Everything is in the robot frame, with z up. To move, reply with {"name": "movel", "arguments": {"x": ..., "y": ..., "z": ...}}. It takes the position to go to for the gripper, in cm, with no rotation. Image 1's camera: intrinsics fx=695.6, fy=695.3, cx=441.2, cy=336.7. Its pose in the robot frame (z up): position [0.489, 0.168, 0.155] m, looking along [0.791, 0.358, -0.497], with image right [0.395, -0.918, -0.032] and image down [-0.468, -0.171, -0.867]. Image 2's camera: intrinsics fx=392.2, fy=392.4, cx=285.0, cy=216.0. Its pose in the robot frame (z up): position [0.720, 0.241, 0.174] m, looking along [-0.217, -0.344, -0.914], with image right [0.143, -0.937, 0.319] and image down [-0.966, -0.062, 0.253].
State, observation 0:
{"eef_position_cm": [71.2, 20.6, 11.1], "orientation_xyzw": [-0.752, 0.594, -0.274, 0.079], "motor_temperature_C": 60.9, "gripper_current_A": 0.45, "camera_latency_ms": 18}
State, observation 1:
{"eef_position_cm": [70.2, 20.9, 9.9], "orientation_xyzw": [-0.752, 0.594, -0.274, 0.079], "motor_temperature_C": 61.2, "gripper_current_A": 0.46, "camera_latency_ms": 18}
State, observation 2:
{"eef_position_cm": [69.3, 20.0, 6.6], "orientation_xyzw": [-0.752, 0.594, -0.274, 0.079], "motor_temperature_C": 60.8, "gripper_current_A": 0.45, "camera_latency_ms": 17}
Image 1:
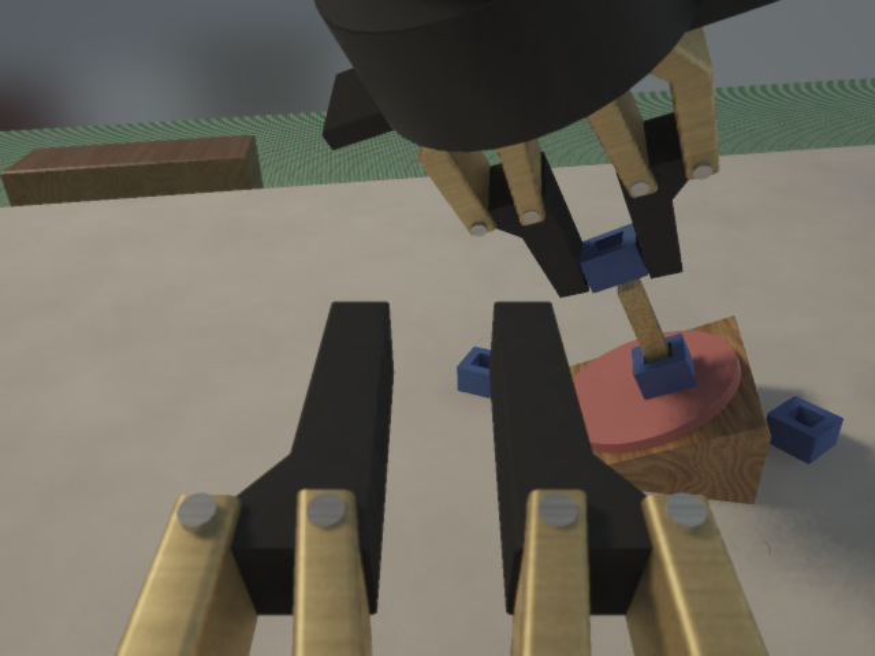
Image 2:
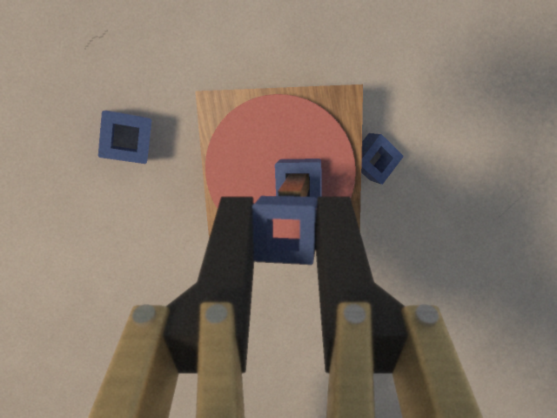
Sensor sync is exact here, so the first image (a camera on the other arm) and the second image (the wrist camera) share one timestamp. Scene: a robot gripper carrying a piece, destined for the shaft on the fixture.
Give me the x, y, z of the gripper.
[69.3, 20.0, 6.6]

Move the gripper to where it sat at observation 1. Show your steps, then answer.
Now at [69.3, 20.0, 6.6]
Move by [0.9, 0.9, 3.3]
x: 69.3 + 0.9 = 70.2
y: 20.0 + 0.9 = 20.9
z: 6.6 + 3.3 = 9.9
Final answer: {"name": "movel", "arguments": {"x": 70.2, "y": 20.9, "z": 9.9}}

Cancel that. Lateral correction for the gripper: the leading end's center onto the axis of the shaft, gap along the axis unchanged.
{"name": "movel", "arguments": {"x": 69.8, "y": 20.1, "z": 6.6}}
